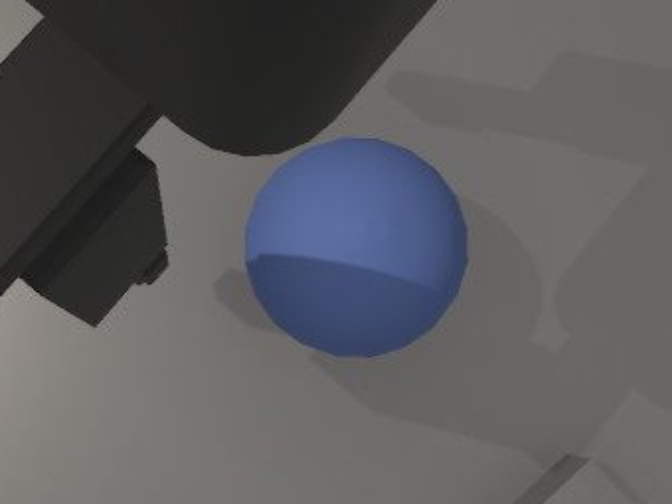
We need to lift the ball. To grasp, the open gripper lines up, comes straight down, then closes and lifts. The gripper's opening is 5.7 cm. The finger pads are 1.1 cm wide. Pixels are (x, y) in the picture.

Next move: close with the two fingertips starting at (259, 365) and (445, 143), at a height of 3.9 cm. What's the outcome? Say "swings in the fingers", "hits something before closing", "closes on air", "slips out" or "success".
slips out
